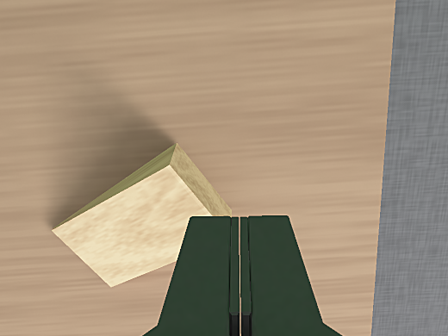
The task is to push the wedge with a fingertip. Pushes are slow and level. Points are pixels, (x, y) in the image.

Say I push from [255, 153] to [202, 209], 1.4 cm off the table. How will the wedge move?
It slides, and turns clockwise by about 15° (seen from above).
